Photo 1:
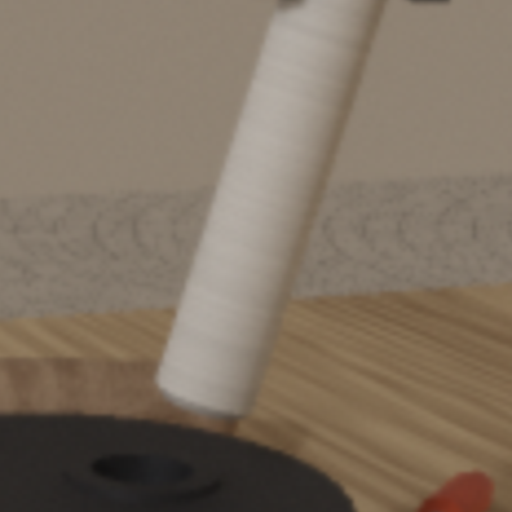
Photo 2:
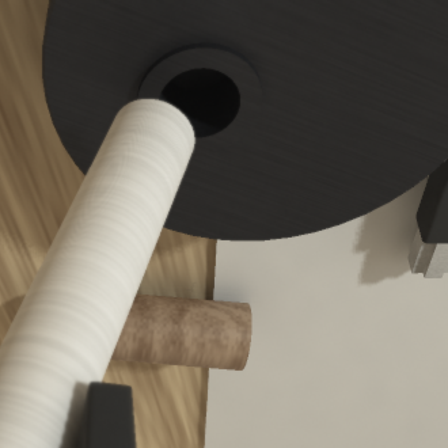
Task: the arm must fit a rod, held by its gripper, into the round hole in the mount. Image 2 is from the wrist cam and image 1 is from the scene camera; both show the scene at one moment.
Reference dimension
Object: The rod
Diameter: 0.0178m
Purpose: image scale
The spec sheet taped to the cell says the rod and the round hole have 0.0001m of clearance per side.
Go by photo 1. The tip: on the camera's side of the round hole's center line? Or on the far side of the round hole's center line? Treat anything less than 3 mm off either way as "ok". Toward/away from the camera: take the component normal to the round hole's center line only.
ok
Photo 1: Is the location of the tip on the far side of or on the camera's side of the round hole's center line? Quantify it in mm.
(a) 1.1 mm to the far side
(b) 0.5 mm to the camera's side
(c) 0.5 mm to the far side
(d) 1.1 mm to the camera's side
a
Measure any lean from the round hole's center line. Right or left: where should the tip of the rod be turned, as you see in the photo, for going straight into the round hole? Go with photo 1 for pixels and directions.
right
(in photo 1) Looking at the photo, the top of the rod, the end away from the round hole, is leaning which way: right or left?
right
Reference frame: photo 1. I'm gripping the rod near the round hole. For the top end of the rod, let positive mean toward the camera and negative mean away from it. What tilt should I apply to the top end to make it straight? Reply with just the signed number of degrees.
3.3
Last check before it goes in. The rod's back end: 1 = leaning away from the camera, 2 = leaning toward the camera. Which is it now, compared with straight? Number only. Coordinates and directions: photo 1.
1
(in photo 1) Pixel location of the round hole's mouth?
[142, 469]
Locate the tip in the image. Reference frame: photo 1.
[201, 405]
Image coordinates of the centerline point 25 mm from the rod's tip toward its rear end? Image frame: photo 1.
[245, 270]
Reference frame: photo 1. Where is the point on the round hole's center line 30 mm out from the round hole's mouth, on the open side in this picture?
[151, 300]
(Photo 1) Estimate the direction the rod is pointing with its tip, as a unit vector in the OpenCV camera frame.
[-0.30, 0.95, 0.07]
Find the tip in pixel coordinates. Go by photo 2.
[155, 130]
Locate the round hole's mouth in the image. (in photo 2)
[199, 104]
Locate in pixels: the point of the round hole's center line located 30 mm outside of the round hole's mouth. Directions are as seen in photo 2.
[202, 195]
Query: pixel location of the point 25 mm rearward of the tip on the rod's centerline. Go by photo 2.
[121, 206]
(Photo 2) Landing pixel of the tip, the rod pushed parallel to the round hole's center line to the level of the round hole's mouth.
[156, 97]
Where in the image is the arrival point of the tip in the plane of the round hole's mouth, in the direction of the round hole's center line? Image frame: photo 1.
[197, 470]
